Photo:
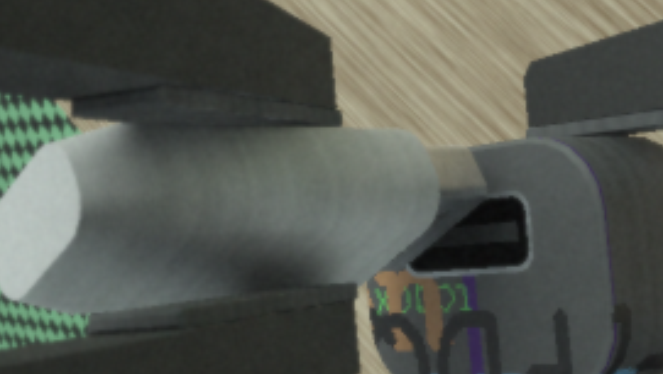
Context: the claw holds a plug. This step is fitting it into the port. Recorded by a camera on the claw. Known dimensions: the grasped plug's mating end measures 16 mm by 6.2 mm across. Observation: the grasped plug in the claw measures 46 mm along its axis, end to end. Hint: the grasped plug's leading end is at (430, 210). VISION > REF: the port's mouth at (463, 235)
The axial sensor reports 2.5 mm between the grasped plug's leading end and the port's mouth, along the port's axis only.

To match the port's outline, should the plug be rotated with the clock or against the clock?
with
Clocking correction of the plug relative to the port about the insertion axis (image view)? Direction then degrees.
CW 27 deg
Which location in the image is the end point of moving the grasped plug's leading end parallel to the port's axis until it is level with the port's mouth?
(447, 208)
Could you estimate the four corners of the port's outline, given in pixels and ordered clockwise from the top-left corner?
(402, 208), (524, 194), (531, 265), (408, 273)
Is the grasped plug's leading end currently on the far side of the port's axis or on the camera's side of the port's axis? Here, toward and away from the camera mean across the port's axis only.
Far side
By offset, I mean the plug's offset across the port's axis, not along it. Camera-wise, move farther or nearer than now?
Nearer
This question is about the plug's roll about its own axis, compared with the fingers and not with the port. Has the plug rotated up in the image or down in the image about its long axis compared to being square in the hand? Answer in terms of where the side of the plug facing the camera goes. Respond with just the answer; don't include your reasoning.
Up
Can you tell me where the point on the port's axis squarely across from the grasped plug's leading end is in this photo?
(447, 237)
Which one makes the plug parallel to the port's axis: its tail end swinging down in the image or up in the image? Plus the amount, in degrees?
Down, 1 degree
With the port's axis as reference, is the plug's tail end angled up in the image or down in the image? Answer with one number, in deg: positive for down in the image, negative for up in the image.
-1
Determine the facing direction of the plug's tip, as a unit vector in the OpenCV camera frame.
[0.74, -0.01, 0.67]
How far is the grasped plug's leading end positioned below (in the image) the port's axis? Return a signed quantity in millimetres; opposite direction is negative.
-2.9
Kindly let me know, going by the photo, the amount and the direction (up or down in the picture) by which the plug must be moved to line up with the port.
Down, 2.9 mm
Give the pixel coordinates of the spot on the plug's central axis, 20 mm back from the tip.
(279, 215)
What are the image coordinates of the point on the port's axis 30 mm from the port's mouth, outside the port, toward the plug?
(231, 255)
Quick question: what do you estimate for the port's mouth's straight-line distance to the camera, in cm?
13.9 cm
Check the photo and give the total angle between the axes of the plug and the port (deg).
1 degree
